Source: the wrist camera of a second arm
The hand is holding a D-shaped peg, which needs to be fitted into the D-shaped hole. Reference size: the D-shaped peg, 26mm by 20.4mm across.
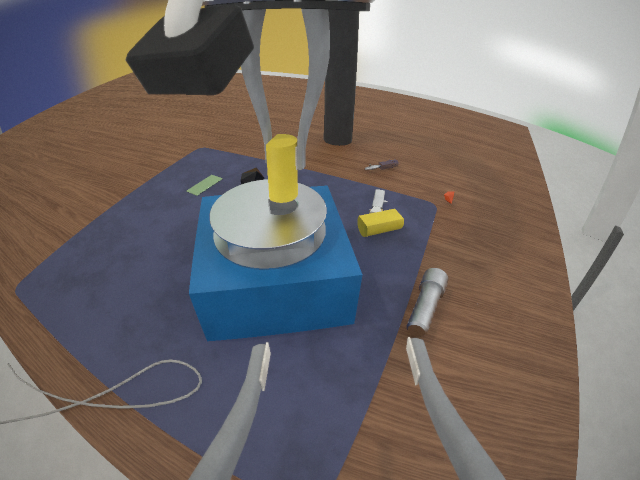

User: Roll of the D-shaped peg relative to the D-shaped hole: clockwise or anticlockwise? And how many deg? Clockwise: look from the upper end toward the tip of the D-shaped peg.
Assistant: 27.7° clockwise
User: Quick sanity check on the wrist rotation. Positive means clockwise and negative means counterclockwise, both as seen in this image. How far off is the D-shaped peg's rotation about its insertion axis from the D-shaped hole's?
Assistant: 27.7°
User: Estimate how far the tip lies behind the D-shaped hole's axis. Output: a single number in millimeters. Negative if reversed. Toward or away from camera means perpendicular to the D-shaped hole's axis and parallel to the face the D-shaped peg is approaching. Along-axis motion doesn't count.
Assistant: -0.9
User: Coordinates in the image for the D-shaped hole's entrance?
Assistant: x=280, y=204
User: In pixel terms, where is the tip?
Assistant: x=282, y=194
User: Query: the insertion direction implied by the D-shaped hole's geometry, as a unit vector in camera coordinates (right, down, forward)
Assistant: [-0.03, 0.76, 0.64]
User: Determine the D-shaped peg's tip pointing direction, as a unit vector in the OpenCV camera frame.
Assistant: [-0.03, 0.76, 0.64]
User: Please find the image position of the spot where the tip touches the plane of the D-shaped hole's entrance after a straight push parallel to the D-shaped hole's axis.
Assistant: x=282, y=204
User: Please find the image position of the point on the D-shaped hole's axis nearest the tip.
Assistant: x=279, y=193
